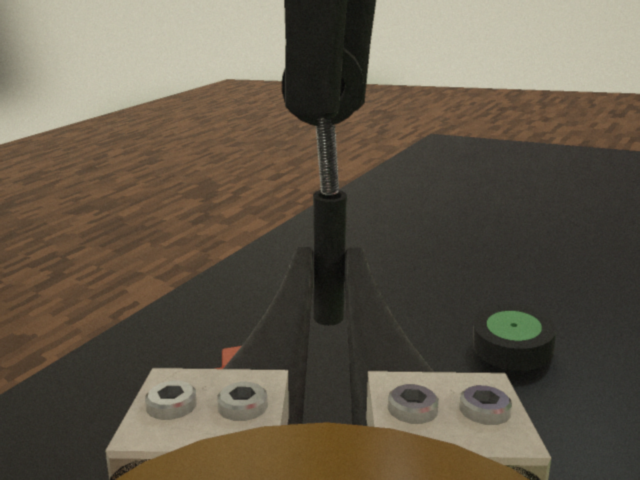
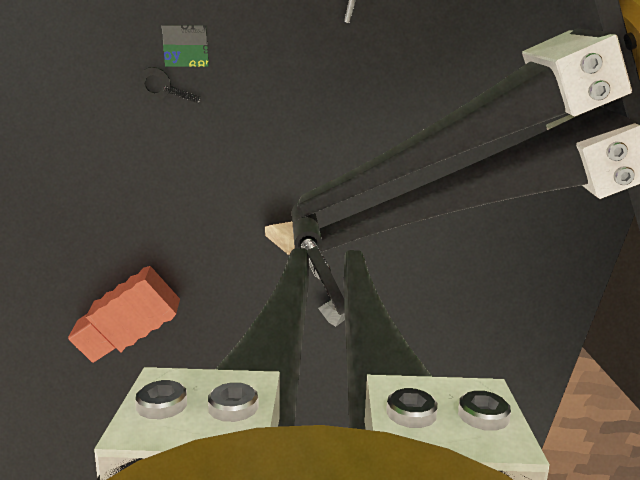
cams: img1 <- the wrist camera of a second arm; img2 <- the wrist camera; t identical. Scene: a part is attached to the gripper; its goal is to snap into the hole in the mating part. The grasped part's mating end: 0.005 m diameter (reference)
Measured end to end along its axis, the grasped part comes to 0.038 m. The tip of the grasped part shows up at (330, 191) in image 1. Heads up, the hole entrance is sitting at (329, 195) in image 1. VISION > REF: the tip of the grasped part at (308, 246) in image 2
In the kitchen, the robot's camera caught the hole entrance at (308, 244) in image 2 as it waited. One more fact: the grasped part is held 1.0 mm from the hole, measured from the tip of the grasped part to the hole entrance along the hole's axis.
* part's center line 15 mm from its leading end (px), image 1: (326, 138)
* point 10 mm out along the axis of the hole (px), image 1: (330, 159)
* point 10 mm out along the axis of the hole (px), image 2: (310, 255)
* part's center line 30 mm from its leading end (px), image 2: (328, 282)
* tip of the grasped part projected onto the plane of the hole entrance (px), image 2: (307, 245)
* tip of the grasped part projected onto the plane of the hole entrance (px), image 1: (330, 194)
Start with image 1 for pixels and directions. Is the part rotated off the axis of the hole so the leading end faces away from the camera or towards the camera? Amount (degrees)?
away, 7°
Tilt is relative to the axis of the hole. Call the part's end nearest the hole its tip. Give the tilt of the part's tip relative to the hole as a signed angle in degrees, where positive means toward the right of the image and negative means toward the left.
+4°
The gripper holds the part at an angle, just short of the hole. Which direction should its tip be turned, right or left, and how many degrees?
Left, 4 degrees
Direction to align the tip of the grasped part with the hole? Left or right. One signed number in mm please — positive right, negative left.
0.0
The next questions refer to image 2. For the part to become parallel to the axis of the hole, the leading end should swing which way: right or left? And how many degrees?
right, 8°
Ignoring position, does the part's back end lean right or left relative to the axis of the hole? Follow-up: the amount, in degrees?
right, 8°
